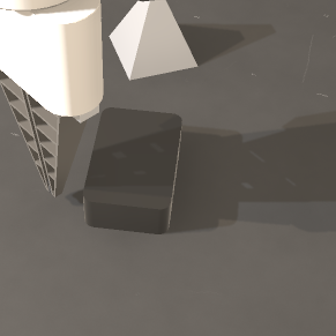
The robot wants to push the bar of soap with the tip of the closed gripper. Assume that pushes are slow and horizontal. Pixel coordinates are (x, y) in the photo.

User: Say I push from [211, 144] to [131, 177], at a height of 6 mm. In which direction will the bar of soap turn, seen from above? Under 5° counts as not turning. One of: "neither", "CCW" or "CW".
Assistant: CCW
